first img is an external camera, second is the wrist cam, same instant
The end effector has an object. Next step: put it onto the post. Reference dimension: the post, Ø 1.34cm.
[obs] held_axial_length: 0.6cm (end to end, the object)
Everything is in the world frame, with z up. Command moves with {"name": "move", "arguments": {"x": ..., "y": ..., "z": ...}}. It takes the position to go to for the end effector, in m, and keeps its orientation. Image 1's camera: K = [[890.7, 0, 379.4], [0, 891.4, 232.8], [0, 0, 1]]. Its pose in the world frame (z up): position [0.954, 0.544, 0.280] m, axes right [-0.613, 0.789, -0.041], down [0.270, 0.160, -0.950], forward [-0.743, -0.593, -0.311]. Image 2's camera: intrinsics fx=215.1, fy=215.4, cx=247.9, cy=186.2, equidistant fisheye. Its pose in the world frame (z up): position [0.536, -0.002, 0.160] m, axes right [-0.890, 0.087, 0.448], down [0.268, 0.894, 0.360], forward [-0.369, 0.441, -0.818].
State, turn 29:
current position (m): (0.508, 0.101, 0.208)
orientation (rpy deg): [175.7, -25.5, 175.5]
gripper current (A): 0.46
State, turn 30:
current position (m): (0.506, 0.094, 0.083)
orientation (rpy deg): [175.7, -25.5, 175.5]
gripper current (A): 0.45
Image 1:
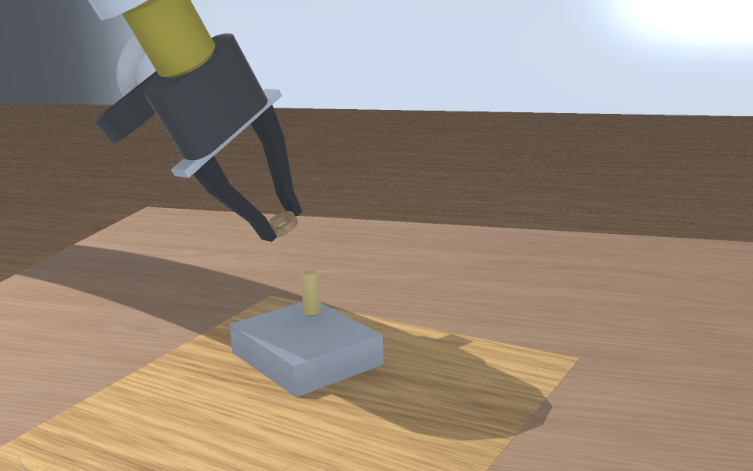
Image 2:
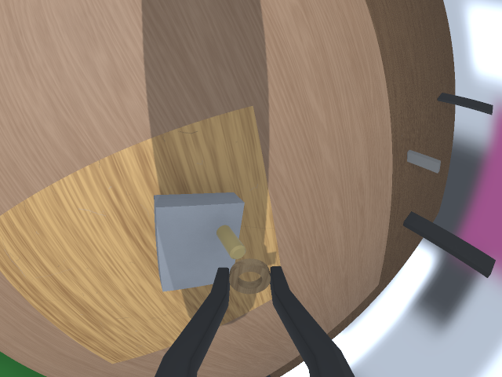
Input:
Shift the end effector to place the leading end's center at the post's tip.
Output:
{"name": "move", "arguments": {"x": 0.499, "y": 0.110, "z": 0.048}}

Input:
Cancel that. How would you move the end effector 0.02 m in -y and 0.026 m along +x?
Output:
{"name": "move", "arguments": {"x": 0.532, "y": 0.074, "z": 0.083}}

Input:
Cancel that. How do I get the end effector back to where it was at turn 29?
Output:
{"name": "move", "arguments": {"x": 0.508, "y": 0.101, "z": 0.208}}
